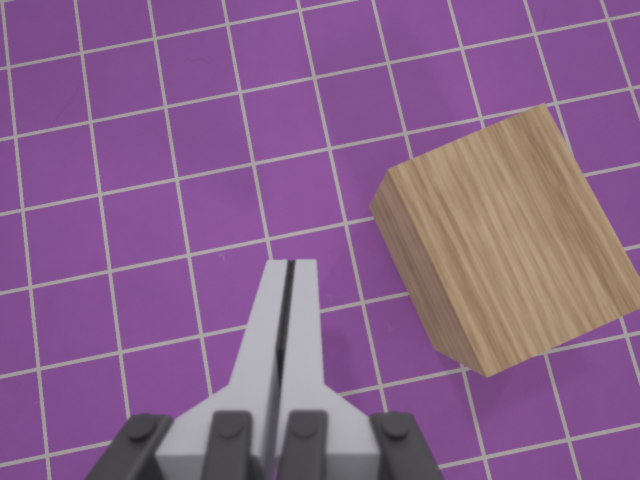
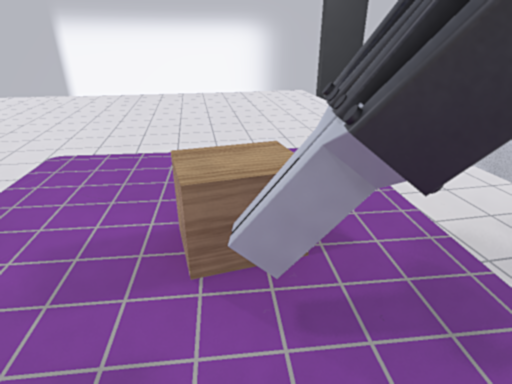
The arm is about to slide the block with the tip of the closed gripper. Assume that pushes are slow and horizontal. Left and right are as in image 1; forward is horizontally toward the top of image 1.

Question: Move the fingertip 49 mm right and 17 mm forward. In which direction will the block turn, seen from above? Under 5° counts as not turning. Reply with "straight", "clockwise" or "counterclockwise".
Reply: clockwise

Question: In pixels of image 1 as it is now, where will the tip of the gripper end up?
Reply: (451, 231)

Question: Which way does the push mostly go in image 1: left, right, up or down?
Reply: right

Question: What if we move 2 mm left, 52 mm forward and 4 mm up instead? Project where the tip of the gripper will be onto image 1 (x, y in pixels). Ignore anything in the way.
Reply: (286, 121)

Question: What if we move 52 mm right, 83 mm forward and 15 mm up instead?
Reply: (467, 6)

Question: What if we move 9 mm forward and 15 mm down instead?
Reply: (297, 262)

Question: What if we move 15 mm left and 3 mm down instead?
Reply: (246, 287)

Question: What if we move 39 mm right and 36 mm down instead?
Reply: (396, 288)

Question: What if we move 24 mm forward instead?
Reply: (294, 212)

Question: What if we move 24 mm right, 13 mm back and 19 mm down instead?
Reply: (364, 325)
